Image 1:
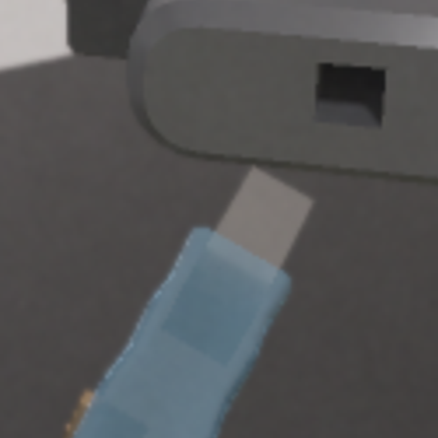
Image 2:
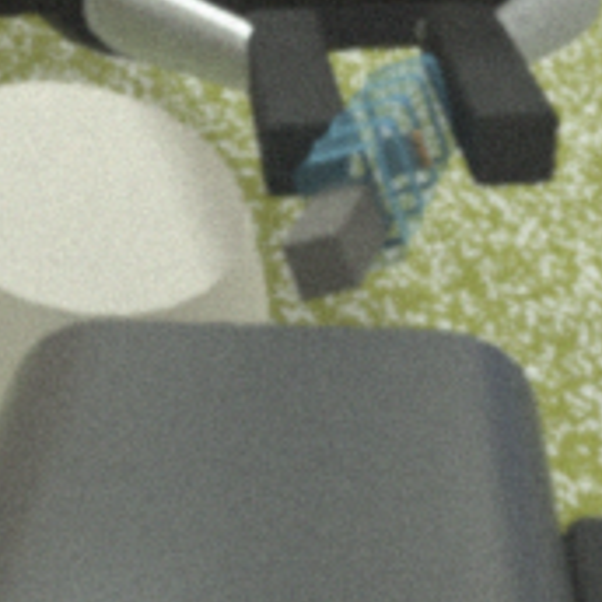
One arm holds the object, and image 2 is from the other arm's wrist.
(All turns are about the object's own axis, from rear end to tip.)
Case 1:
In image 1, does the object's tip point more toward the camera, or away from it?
Away

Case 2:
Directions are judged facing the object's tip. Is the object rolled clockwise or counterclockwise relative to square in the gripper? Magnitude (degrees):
Counterclockwise, 19°

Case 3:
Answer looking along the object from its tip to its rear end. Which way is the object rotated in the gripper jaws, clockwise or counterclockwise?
Counterclockwise

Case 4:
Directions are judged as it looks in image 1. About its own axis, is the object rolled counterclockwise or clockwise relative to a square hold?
Clockwise

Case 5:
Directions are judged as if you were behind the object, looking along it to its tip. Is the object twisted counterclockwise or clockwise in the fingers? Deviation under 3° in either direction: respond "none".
Clockwise
